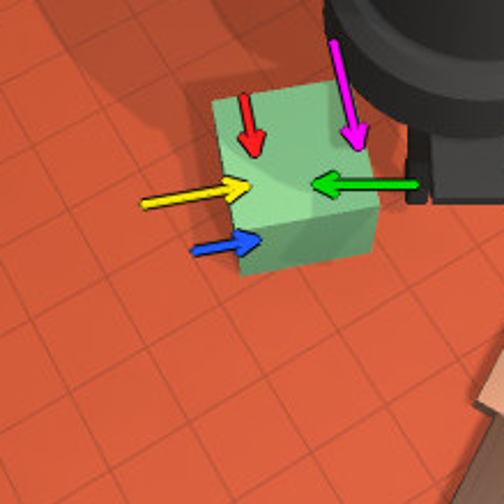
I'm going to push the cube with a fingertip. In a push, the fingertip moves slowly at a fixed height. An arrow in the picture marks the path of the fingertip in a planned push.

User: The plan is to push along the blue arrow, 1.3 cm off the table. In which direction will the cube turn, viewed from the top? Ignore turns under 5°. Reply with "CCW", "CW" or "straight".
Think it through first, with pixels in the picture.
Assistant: The push goes from (195, 251) to (256, 240).
In the picture, it goes mostly right.
The center of mass is at (293, 179). Projected to the push's height, it's at (293, 192).
The push's line passes below the center of mass.
Pushing right, below the center of mass, turns it counterclockwise.
Answer: CCW
